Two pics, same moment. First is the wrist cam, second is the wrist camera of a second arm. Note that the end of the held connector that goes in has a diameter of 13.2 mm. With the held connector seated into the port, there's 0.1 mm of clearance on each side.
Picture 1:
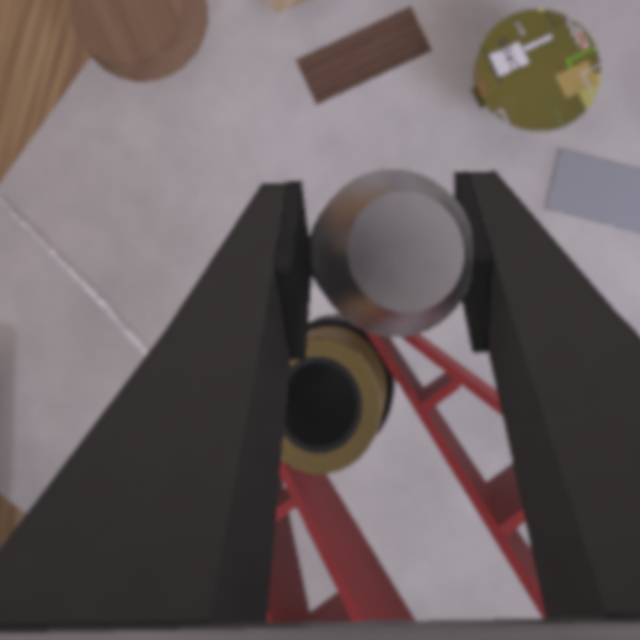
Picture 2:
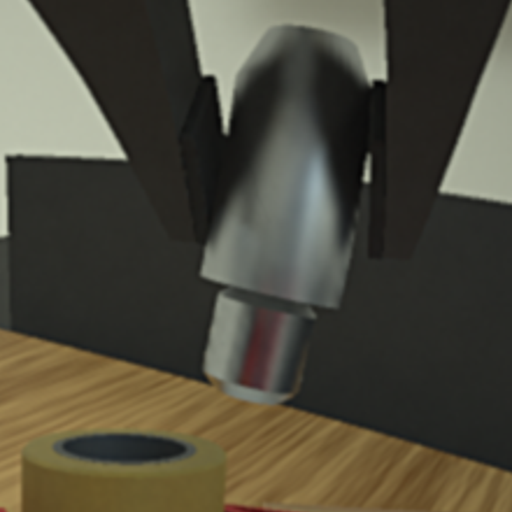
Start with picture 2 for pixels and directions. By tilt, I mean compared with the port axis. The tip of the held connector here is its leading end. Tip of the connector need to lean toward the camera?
Yes
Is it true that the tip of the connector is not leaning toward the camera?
Yes
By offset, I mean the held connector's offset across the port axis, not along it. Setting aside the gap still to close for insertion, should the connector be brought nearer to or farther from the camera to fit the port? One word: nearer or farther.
nearer
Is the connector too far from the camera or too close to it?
Too far from the camera, by 22.8 mm.
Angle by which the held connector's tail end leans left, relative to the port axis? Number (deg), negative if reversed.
-11
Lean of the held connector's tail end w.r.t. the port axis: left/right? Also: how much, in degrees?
right, 11 degrees
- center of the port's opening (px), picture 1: [317, 404]
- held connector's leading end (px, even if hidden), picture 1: [357, 250]
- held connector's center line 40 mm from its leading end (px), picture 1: [394, 250]
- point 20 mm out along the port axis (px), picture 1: [295, 437]
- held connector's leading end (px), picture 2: [247, 393]
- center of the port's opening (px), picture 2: [124, 447]
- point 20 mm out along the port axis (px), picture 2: [126, 257]
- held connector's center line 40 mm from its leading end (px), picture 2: [304, 94]
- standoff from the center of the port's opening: 2.9 mm
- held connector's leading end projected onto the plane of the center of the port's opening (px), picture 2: [246, 414]
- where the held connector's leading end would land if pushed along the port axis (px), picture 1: [358, 250]
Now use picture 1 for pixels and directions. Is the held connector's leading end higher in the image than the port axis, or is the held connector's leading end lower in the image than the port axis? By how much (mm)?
higher, 25.9 mm
